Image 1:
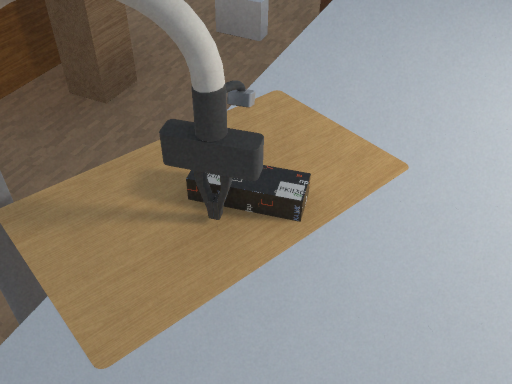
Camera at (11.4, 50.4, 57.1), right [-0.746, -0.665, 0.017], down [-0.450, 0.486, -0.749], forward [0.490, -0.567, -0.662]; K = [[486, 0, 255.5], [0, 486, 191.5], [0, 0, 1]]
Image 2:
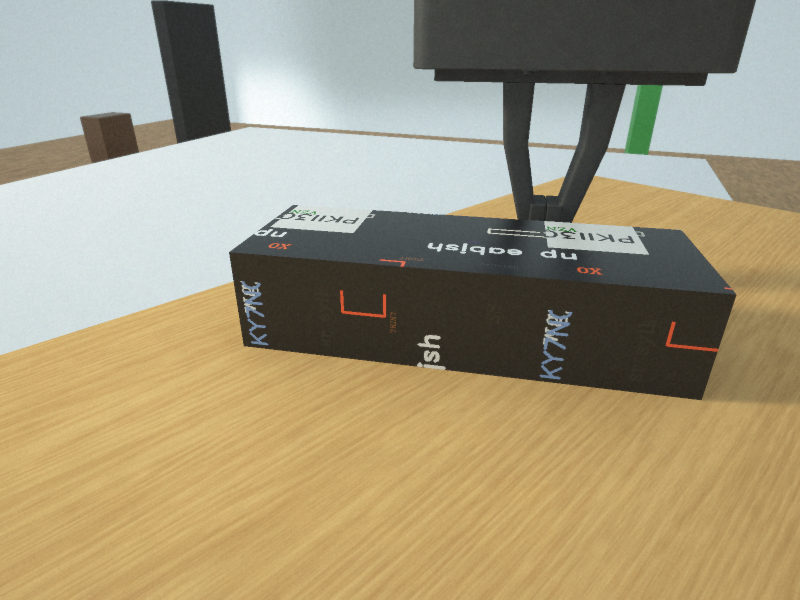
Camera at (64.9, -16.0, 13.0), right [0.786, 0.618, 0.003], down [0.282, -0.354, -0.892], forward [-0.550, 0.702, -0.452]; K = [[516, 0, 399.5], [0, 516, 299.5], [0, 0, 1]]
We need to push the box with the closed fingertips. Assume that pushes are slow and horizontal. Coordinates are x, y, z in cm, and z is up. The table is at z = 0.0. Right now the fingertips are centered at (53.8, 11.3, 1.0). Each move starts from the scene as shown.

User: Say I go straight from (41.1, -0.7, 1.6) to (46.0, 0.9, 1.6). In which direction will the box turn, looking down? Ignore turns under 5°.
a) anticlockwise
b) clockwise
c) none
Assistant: c

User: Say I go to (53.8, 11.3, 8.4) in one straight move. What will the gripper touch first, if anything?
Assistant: Nothing

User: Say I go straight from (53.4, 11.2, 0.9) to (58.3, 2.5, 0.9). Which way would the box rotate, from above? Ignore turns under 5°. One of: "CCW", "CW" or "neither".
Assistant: CW

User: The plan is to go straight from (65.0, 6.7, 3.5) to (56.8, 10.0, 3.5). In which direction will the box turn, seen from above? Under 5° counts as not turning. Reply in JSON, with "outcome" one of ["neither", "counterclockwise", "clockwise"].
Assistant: {"outcome": "counterclockwise"}

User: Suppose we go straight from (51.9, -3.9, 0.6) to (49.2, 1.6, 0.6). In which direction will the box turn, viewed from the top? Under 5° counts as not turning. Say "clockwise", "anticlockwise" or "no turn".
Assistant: clockwise

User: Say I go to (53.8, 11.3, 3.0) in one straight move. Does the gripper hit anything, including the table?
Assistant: No

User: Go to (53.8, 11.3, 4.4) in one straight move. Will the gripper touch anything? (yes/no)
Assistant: no

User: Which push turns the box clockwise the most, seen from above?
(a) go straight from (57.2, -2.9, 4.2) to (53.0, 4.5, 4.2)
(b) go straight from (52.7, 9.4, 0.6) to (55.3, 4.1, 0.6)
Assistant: (b)

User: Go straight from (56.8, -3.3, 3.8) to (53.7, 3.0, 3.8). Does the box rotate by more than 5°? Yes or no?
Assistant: No
